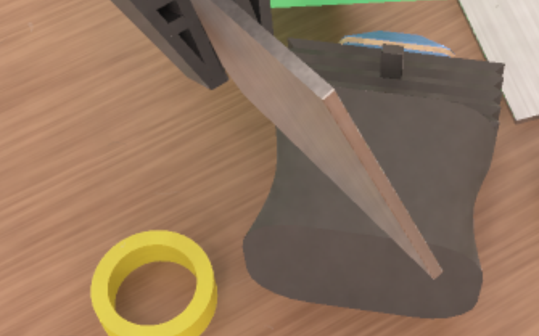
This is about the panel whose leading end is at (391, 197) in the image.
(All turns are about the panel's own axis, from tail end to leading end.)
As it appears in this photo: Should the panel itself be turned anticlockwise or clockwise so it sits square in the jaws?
clockwise
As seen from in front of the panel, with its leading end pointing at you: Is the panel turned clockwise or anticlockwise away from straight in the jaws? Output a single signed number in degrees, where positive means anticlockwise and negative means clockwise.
13
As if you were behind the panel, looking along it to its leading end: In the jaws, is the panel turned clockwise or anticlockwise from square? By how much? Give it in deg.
13° clockwise
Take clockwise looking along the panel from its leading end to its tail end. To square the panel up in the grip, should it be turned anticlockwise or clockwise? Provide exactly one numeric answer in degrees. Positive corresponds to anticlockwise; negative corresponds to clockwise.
-13
